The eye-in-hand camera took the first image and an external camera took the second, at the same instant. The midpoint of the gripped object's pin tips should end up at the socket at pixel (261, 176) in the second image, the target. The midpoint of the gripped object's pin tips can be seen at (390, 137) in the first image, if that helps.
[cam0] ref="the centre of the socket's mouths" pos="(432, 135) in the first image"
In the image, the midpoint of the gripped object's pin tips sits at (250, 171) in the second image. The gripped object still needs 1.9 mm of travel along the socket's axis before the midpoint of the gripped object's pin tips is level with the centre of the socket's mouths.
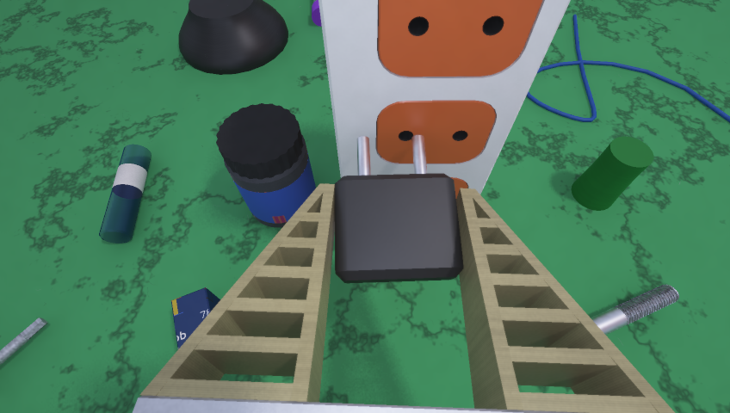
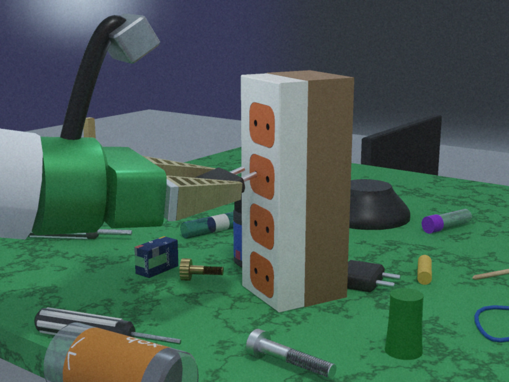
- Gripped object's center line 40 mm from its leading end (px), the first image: (397, 251)
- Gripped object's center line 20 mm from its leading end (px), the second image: (228, 180)
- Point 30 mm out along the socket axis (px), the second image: (226, 181)
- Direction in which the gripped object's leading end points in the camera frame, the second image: [0.83, -0.37, 0.42]
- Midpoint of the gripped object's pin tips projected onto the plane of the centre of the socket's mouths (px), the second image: (252, 170)
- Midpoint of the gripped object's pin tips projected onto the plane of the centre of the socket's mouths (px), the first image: (390, 133)
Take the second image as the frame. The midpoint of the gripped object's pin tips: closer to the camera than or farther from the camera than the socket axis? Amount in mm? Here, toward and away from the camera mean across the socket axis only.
Farther, 14 mm
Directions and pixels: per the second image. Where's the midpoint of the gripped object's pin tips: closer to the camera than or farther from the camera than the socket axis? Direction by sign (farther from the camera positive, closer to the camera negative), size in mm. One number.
14
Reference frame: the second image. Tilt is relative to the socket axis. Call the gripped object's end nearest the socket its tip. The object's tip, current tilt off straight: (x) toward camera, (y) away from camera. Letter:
x
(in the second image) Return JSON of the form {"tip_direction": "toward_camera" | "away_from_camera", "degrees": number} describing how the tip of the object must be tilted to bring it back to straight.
{"tip_direction": "away_from_camera", "degrees": 2}
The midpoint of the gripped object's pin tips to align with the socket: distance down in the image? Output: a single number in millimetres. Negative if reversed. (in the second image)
5
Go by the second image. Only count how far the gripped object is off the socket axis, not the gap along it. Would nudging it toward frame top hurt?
Yes
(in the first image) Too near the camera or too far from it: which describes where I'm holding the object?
Too near the camera.
